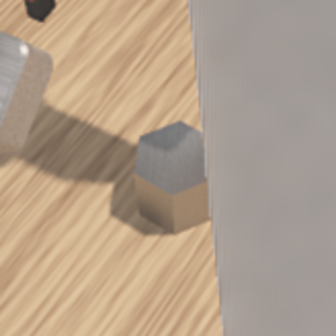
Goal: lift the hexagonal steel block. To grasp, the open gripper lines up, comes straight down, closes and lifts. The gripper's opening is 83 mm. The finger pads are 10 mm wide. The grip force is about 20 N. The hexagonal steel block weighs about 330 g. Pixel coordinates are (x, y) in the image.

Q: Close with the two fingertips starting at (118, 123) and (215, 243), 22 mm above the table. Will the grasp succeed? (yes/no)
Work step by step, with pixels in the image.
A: Way in: clear.
The fingers overlap it by 14 mm from their tips.
Width at the pads: 37 mm
Once gripped, the pads press on it about 5° from head-on.
Weight: about 330 g
Center of mass: (177, 178), 7 mm horizontally from the middle of where it's gripped
The pads can hold that.
Answer: yes
